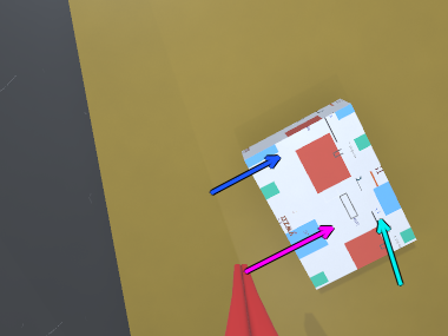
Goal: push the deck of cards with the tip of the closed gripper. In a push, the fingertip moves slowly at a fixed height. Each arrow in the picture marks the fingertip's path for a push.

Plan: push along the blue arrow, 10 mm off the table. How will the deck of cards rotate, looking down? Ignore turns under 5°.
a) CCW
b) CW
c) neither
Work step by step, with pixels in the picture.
The push goes from (212, 192) to (277, 157).
In the picture, it goes mostly right.
The center of mass is at (328, 195).
The push's line passes above the center of mass.
Pushing right, above the center of mass, turns it clockwise.
Answer: b
